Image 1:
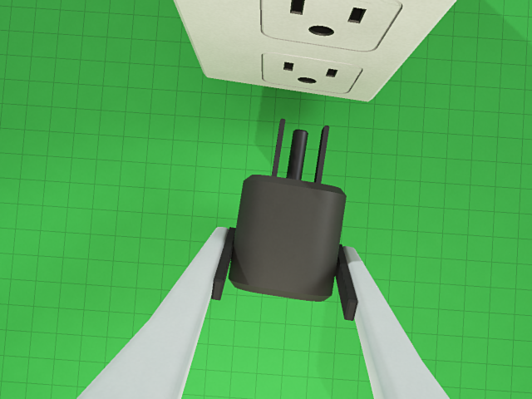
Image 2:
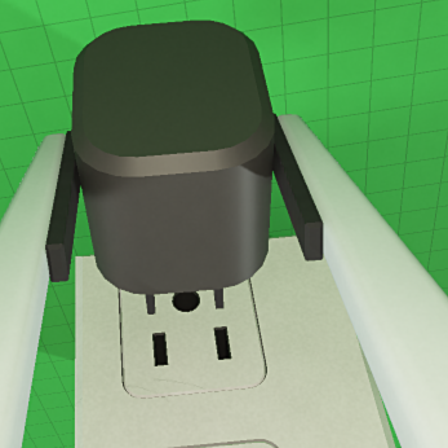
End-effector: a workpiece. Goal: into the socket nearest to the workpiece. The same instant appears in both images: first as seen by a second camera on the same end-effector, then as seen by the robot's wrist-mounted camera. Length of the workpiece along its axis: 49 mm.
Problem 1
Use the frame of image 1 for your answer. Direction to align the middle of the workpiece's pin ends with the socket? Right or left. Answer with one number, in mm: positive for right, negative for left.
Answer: -1
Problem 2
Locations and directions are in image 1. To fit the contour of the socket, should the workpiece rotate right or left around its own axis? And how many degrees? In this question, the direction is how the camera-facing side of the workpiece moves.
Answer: 1 degree left
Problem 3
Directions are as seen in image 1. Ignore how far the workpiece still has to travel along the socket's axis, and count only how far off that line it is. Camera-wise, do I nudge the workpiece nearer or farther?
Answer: nearer
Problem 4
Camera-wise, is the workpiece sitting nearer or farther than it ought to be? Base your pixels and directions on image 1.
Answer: farther
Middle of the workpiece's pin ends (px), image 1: (302, 127)
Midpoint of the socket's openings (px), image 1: (308, 74)
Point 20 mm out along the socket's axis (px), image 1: (298, 140)
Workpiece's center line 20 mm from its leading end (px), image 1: (292, 192)
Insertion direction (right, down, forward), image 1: [0.15, -0.99, 0.05]
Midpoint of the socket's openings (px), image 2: (188, 324)
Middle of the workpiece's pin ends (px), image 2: (182, 276)
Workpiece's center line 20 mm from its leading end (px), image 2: (177, 208)
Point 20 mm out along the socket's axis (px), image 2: (184, 265)
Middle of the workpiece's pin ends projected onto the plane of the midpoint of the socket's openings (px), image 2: (185, 321)
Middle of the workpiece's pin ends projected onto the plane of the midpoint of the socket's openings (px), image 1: (310, 75)
